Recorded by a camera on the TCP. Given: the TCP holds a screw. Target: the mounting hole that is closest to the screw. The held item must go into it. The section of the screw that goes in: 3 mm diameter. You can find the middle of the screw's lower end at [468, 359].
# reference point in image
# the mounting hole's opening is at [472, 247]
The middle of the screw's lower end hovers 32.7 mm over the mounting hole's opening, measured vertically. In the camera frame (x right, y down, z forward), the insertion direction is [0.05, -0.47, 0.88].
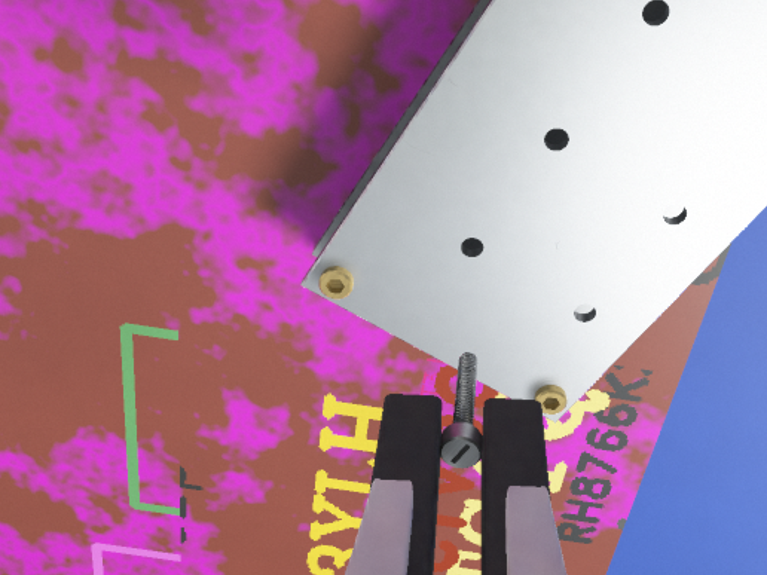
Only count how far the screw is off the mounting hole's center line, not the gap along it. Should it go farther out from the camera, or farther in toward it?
Farther in toward the camera, 0.8 mm.

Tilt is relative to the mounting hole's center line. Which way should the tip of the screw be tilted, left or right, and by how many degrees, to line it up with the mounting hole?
Left, 2 degrees

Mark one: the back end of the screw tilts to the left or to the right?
left

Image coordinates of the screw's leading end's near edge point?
[468, 351]

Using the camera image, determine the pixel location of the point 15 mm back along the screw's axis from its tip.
[462, 425]

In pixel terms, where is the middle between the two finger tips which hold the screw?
[461, 428]

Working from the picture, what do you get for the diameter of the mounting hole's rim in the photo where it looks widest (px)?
23

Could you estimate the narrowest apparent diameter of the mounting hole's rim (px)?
20

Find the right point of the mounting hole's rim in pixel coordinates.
[483, 247]

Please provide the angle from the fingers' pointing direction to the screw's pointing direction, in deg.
2

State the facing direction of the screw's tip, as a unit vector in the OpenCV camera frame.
[0.09, -0.44, 0.89]

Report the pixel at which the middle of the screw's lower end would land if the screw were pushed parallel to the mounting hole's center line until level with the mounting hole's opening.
[471, 251]

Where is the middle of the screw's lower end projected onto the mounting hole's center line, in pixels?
[469, 355]
